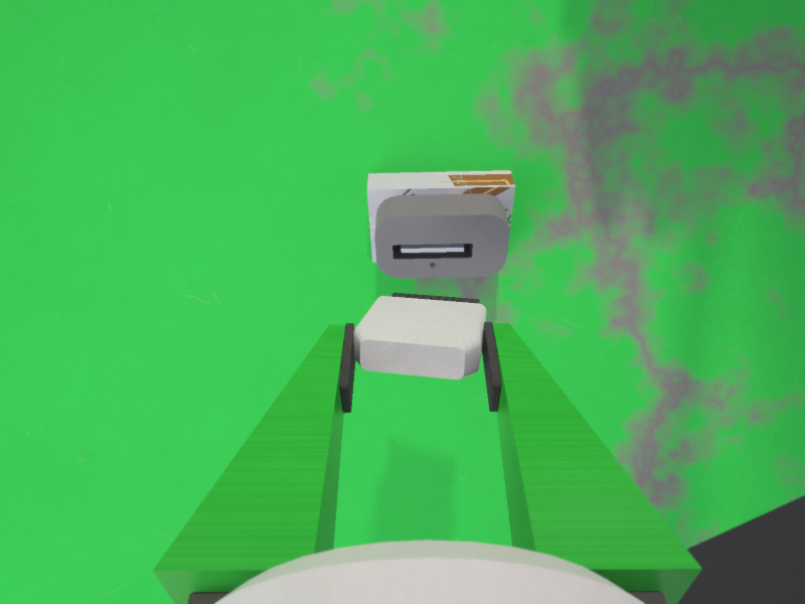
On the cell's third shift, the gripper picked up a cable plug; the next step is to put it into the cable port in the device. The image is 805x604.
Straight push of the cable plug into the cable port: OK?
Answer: Not yet. Tilt the cable plug's back end 8.7° to the right and 24.0° further from the camera, pivoting on its tip. Then guide it straight in.
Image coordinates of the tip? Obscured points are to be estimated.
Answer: (435, 304)
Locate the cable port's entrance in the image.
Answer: (432, 251)
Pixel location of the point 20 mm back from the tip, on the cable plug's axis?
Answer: (426, 325)
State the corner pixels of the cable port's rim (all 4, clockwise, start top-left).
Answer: (392, 244), (472, 243), (472, 257), (393, 259)
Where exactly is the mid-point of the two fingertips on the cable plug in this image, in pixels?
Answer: (418, 335)
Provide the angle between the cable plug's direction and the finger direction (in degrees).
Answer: 25.7
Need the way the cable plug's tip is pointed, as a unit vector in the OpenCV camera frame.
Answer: [0.19, -0.31, 0.93]
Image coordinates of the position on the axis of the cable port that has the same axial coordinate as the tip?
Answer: (435, 304)
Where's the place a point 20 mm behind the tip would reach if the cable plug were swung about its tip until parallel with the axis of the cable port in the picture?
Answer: (437, 348)
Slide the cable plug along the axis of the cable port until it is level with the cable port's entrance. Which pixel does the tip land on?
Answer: (432, 251)
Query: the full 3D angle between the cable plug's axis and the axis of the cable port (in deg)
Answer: 25.5
